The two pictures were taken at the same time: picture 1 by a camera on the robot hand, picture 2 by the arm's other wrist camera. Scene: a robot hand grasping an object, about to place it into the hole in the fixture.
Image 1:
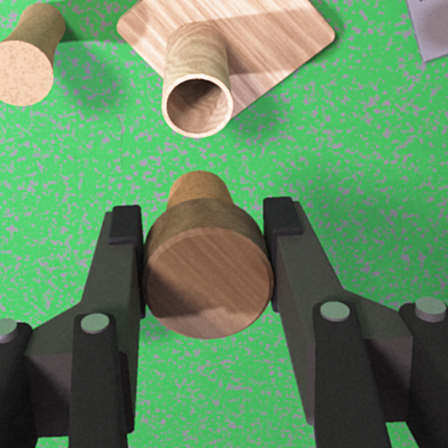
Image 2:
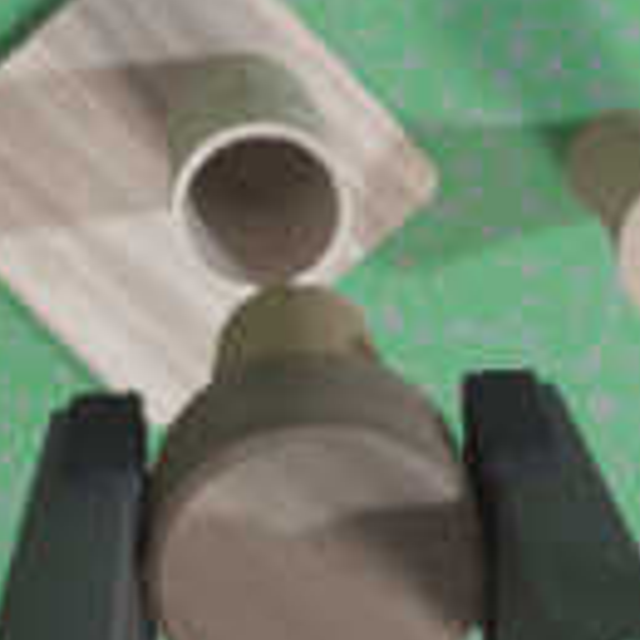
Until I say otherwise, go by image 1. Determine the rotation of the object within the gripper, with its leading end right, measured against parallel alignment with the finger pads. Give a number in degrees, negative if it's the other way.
0

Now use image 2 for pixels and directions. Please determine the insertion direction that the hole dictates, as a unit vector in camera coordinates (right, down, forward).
[-0.01, -0.25, 0.97]

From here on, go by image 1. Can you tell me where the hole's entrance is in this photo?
(197, 106)

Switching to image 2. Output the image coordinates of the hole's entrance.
(261, 211)

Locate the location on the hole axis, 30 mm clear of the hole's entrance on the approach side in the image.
(278, 286)

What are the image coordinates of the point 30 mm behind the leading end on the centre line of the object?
(311, 518)

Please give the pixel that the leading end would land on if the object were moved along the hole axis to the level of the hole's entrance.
(262, 211)

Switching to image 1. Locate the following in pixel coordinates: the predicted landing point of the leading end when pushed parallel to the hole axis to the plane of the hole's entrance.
(196, 106)

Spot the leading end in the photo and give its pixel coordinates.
(199, 197)

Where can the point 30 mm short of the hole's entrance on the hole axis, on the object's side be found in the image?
(198, 155)

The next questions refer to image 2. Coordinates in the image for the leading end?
(294, 353)

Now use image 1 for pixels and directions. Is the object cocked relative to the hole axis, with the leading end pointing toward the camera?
No

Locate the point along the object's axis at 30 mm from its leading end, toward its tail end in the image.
(205, 262)
